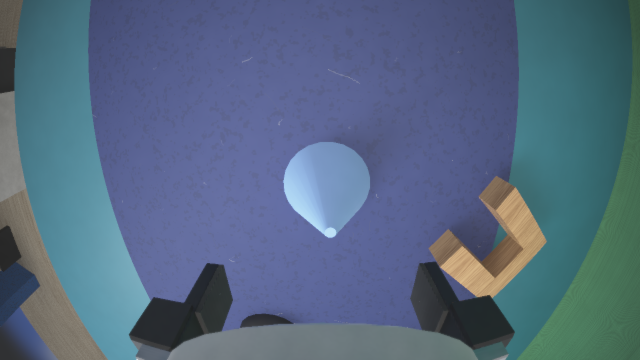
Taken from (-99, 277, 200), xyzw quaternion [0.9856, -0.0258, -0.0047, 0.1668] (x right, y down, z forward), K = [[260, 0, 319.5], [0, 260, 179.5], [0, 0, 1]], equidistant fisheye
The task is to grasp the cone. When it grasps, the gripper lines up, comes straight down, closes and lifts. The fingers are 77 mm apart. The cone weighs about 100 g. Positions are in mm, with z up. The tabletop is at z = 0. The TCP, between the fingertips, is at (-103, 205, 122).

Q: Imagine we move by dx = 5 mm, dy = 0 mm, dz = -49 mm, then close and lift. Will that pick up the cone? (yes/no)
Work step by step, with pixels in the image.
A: Open fingertips: (262, 227) and (396, 225)
Their height above the table: 73 mm
Way in: clear.
The fingers overlap it by 3 mm from their tips.
Width at the pads: 8 mm
Once gripped, the pads press on it about 25° from head-on.
Weight: about 100 g
Center of mass: (327, 194), 0 mm horizontally from the middle of where it's gripped
The pads can hold that.
Answer: yes
